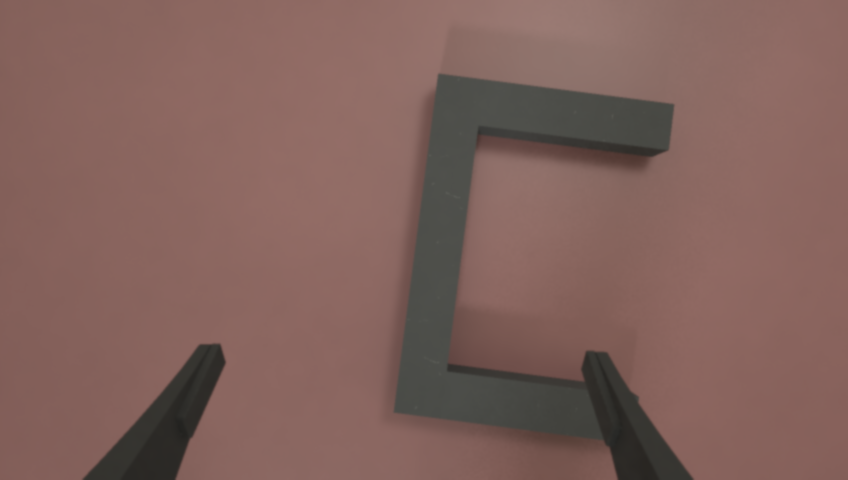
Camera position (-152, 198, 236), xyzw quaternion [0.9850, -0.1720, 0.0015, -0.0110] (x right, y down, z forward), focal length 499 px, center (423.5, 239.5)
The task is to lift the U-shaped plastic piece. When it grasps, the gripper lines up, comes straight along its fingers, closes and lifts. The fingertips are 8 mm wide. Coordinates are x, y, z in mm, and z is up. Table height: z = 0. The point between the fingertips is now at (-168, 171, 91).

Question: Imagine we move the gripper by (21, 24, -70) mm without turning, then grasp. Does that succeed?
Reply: No.

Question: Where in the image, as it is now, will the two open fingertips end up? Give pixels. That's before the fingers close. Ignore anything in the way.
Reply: (317, 249) and (558, 253)
